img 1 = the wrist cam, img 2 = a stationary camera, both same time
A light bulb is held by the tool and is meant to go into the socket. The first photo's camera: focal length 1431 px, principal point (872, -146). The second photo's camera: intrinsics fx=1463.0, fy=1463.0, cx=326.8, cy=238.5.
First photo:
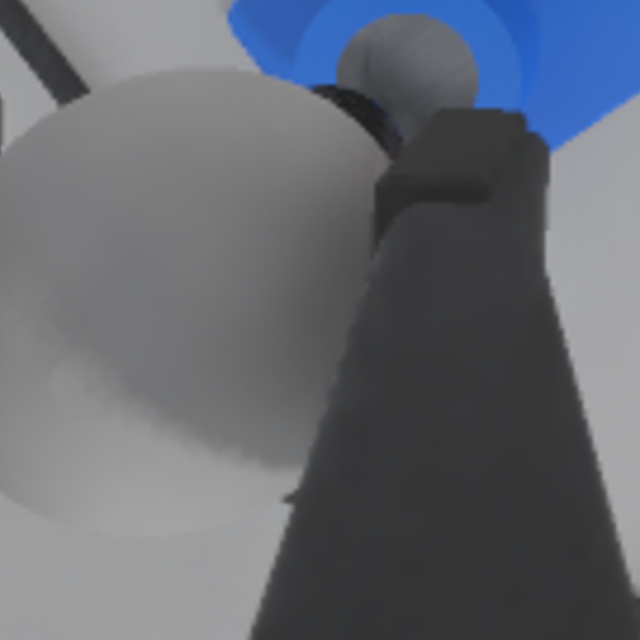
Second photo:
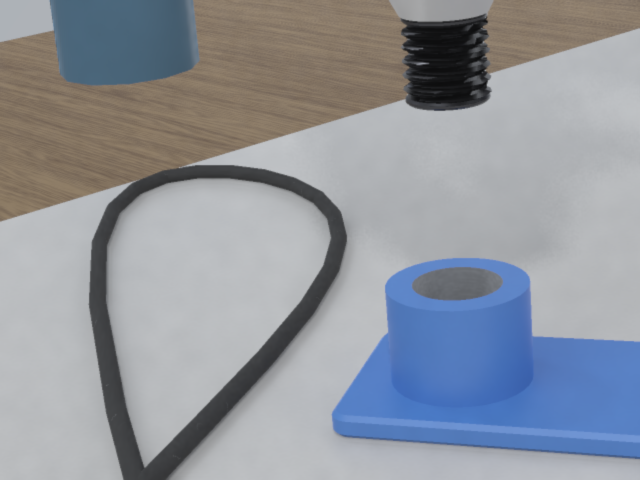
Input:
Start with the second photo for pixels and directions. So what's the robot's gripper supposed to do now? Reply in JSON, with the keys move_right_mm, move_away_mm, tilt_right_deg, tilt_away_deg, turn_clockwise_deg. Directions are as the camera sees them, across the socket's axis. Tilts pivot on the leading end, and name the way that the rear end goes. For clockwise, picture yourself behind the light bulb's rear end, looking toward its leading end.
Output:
{"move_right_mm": -0.1, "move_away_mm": 0.1, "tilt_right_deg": 0, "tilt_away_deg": 0, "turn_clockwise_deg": 0}
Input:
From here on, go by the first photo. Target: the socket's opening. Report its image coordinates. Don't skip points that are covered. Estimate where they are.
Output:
(407, 81)
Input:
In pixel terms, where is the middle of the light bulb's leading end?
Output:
(326, 160)
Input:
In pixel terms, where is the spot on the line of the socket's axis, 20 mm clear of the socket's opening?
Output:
(358, 128)
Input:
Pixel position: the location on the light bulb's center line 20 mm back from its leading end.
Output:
(247, 235)
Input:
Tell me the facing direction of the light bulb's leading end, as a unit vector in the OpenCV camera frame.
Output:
[-0.09, -0.06, 0.99]
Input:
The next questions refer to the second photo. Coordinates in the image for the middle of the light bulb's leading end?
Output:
(448, 100)
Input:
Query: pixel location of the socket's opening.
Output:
(457, 283)
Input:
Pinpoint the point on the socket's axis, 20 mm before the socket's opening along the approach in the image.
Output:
(450, 167)
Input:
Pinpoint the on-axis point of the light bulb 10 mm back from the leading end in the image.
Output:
(444, 37)
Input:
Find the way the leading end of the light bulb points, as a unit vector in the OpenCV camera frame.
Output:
[0.08, 0.94, 0.33]
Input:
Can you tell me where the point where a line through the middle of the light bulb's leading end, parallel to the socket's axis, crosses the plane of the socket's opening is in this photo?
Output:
(457, 283)
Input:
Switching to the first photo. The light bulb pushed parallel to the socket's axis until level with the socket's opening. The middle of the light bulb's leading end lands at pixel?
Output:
(408, 81)
